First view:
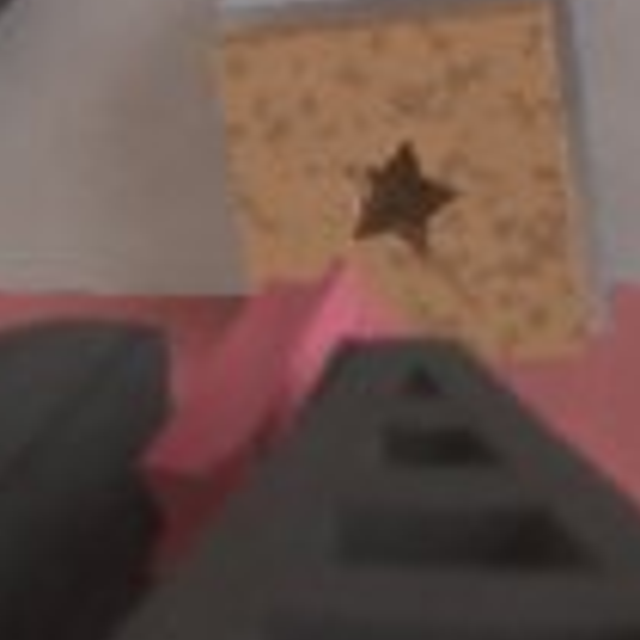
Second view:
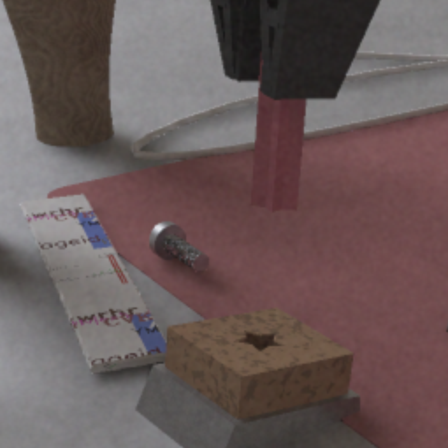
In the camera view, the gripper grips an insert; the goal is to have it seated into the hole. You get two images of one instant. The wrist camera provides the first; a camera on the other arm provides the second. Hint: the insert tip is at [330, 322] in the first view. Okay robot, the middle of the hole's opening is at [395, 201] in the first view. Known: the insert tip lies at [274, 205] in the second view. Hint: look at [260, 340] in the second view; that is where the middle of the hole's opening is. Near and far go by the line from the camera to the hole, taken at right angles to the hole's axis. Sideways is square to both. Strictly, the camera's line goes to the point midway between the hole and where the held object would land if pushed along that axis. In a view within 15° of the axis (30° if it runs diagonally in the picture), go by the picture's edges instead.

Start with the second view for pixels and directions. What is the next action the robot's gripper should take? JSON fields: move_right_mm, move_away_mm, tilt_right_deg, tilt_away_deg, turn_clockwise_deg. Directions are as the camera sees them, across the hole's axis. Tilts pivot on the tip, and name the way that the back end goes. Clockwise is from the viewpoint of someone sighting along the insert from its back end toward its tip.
{"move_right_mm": -0.1, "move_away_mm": -0.1, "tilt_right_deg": 1, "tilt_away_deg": 0, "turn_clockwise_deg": -7}
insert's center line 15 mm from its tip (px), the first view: [292, 396]
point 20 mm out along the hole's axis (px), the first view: [361, 264]
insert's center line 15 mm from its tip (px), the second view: [279, 140]
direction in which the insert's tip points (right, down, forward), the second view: [-0.10, 0.89, 0.45]
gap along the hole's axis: 33.8 mm
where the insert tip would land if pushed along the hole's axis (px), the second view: [260, 340]
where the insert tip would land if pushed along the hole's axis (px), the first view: [395, 202]

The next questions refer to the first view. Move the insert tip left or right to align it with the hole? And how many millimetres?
0.1 mm left

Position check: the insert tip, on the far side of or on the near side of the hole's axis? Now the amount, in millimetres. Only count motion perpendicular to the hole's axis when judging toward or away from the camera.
0.1 mm to the far side
